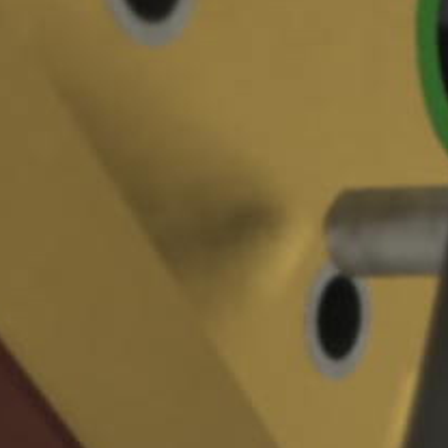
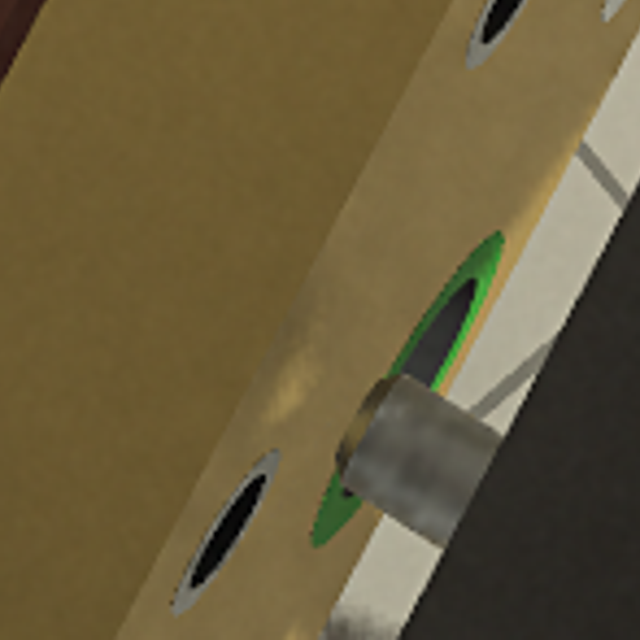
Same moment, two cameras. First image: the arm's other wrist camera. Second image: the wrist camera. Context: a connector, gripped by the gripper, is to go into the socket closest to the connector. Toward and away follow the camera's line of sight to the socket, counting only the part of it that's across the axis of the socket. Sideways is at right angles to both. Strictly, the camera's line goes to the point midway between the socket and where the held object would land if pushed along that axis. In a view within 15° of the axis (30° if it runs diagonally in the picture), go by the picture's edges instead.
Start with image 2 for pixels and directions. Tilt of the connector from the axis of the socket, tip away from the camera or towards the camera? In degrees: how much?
towards, 4 degrees

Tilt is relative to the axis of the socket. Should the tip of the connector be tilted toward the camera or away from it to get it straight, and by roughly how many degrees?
Away from the camera, 4°

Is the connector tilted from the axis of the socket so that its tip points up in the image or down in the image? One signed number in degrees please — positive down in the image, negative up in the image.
2
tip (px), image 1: [337, 233]
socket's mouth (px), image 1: [338, 317]
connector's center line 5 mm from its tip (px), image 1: [411, 231]
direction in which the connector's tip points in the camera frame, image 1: [-0.95, 0.03, 0.32]
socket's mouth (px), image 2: [227, 530]
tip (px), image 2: [357, 418]
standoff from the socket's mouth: 2.8 mm
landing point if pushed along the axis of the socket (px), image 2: [307, 383]
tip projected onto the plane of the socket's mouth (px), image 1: [298, 232]

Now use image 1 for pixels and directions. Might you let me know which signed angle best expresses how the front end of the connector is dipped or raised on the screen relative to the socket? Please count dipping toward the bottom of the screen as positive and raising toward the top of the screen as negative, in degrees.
+3°

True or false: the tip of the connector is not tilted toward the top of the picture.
True

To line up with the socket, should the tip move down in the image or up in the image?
down

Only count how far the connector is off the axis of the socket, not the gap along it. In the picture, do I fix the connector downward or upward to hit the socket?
Fix it downward in the picture.
